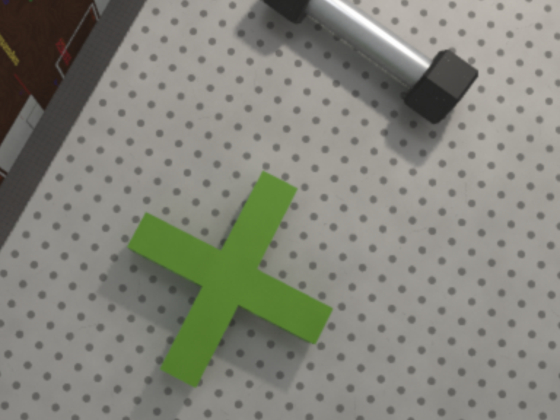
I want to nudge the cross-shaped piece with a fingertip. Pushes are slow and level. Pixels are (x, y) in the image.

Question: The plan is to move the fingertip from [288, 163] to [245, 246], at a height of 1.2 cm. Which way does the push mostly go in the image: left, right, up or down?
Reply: down

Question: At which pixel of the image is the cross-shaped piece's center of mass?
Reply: [228, 278]

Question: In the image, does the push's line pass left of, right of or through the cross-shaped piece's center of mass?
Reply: Through it

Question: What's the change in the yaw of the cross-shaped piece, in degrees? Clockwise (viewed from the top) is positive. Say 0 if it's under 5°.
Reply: 0
